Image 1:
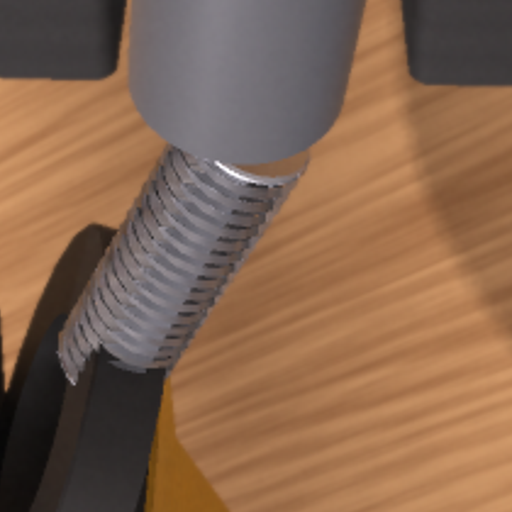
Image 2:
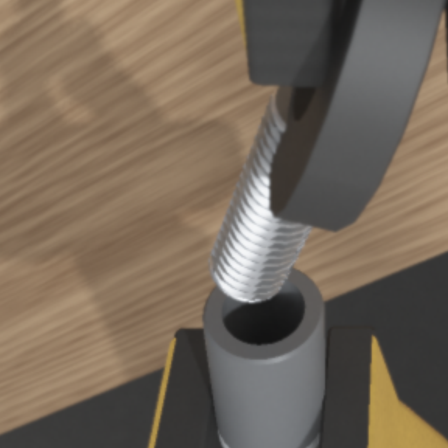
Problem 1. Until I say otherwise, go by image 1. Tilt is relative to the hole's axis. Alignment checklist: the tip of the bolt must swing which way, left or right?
left
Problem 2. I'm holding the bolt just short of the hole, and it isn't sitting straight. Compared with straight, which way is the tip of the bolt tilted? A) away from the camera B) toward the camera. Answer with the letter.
A
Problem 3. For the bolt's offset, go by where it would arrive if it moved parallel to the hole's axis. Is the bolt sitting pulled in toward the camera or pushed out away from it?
Pushed out away from the camera, 1 mm.
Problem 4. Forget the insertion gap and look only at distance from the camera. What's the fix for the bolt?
Move it toward the camera.
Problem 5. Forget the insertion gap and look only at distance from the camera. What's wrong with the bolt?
Too far from the camera.
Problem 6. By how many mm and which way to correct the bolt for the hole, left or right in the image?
2 mm left
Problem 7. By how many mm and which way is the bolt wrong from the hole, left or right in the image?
2 mm right
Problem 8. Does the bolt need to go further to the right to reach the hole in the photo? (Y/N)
N
